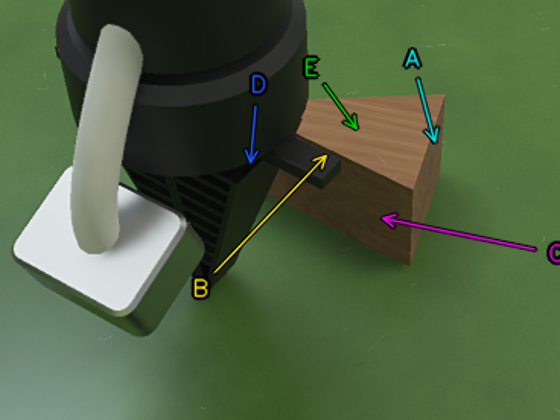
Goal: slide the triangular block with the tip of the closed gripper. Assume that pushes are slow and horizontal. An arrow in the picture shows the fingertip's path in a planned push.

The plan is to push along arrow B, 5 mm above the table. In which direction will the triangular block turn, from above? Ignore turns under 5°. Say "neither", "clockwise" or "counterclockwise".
clockwise
